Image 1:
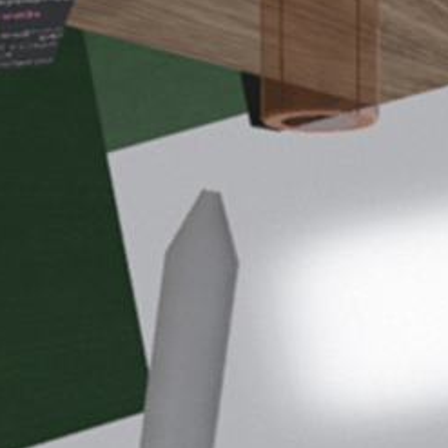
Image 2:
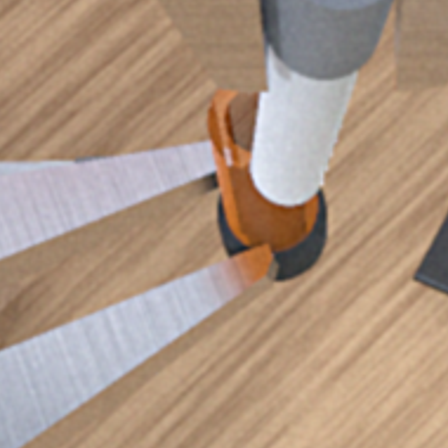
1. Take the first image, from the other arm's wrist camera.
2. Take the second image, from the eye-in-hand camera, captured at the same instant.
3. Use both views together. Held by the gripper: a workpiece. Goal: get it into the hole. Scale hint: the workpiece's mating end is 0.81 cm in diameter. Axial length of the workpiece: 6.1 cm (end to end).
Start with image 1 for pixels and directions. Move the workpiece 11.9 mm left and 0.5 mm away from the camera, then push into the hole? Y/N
No. That move goes the wrong way. Swing the workpiece's rear end 8.0° right and 3.9° towards the camera, pivoting on its tip. Shift the workpiece 11.9 mm right and 0.5 mm away from the camera. Then push it straight in.
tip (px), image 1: [211, 191]
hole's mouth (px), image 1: [320, 122]
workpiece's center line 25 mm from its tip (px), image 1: [181, 418]
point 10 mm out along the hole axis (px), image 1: [320, 213]
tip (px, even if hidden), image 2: [283, 186]
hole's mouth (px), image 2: [259, 119]
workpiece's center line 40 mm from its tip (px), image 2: [314, 53]
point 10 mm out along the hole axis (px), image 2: [254, 79]
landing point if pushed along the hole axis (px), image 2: [286, 211]
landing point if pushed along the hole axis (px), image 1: [211, 120]

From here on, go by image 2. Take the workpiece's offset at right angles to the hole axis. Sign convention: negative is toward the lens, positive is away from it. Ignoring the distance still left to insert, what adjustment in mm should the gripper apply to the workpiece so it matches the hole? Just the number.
11.7

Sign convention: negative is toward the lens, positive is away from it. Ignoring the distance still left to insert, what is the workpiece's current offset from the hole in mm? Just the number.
-11.7

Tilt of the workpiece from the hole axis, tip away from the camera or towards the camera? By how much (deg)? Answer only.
away, 7.1°
